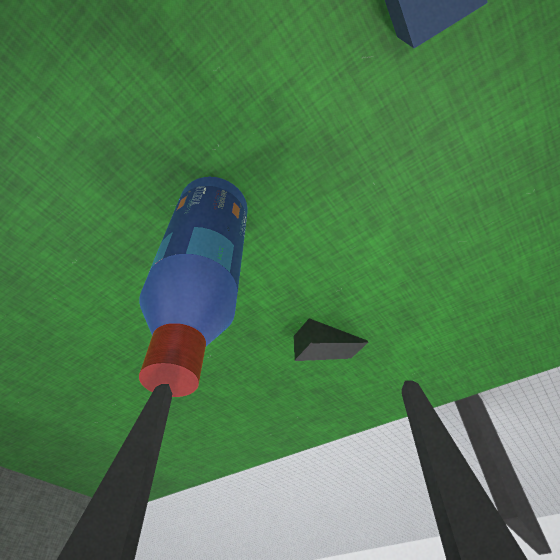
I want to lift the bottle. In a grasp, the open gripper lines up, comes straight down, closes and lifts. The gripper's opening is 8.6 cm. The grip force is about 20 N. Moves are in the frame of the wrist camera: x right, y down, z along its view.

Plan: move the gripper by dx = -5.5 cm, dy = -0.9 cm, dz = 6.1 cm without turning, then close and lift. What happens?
It's held firmly, and lifts cleanly.
